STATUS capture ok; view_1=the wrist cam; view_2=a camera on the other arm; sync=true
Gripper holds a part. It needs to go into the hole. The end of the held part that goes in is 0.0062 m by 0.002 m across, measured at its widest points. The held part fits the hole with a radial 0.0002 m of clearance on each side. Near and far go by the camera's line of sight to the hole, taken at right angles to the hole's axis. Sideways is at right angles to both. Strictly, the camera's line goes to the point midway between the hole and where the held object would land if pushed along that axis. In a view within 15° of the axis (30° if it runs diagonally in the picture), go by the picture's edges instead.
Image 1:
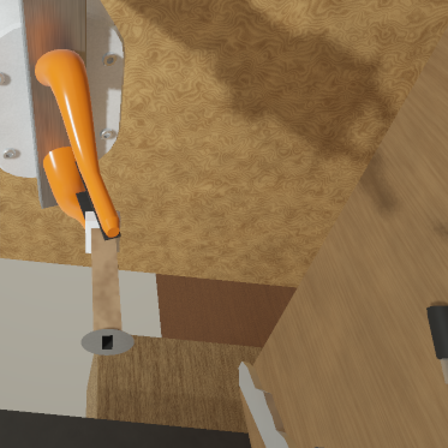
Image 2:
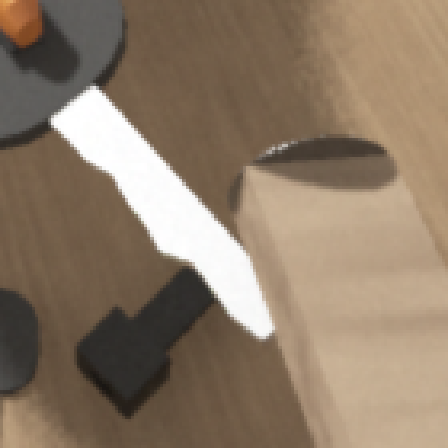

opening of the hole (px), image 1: (107, 342)
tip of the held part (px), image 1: (244, 365)
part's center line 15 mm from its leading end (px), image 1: (268, 417)
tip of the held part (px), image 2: (271, 335)
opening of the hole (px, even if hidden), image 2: (310, 184)
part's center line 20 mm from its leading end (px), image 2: (123, 166)
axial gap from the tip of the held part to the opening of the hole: 3.8 mm
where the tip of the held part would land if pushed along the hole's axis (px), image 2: (286, 378)
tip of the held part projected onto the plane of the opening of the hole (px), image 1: (240, 349)

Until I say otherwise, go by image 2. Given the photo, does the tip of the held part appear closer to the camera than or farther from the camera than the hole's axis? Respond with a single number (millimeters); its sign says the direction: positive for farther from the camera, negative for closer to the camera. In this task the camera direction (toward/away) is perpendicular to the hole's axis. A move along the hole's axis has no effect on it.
30.3

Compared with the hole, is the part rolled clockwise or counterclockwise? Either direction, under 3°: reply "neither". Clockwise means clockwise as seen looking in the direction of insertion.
clockwise

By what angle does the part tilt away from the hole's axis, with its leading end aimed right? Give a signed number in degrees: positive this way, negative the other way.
24.1

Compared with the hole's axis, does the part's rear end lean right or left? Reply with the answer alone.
left

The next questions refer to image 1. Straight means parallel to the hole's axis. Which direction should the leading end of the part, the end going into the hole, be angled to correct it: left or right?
right

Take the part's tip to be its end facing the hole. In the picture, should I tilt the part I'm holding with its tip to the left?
No
